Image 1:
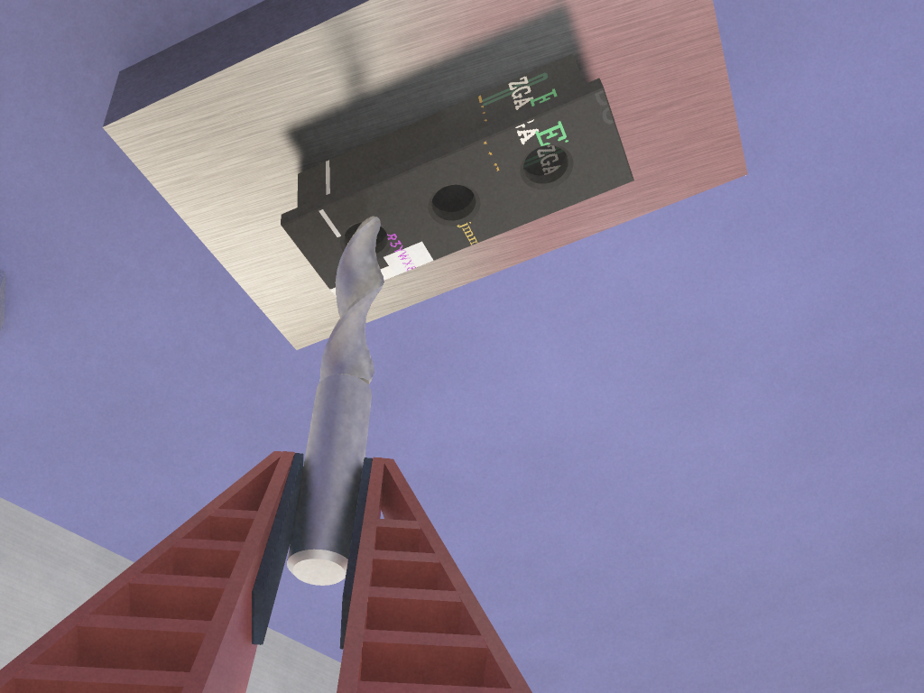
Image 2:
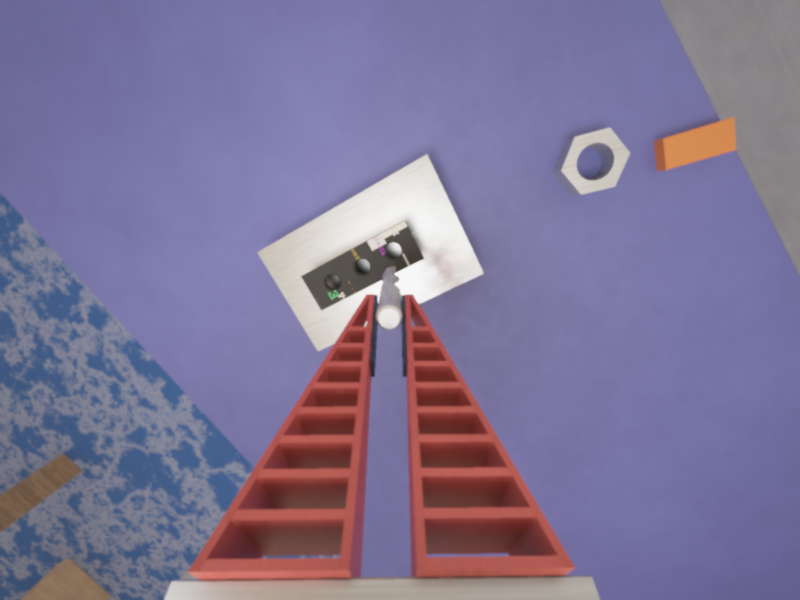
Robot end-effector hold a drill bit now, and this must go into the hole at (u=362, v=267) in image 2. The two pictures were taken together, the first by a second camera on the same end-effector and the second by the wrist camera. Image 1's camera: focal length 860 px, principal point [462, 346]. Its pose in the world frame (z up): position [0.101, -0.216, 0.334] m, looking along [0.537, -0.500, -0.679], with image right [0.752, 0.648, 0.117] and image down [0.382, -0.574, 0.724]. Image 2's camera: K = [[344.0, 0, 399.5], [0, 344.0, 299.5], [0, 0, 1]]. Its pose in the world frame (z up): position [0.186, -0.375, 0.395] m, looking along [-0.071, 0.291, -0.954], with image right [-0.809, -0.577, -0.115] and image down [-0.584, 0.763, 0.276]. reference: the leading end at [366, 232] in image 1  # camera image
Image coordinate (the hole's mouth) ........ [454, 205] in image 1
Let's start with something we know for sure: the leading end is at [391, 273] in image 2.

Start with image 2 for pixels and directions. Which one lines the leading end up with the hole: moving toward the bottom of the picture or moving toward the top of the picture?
up

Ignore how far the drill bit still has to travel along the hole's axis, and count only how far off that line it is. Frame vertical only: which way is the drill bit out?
Toward the bottom

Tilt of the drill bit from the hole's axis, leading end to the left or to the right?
left

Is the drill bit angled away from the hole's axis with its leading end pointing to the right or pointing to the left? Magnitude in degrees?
7° left

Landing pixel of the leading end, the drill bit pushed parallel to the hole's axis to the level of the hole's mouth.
[393, 269]

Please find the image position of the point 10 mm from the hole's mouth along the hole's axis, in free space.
[358, 269]

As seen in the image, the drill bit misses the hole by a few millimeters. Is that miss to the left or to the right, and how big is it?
To the right, 23 mm

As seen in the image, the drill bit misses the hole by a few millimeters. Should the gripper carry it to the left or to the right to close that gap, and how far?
To the left, 23 mm

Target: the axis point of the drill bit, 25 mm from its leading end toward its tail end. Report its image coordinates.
[390, 282]

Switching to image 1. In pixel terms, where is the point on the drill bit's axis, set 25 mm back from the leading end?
[356, 303]

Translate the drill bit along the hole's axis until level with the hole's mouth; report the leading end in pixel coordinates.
[364, 200]

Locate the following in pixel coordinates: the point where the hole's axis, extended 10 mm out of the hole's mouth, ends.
[458, 230]

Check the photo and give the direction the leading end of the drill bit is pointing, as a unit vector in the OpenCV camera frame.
[0.01, -0.72, 0.70]

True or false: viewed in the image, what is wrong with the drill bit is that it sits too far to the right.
False

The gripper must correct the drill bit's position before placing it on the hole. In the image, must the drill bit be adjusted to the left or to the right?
To the right
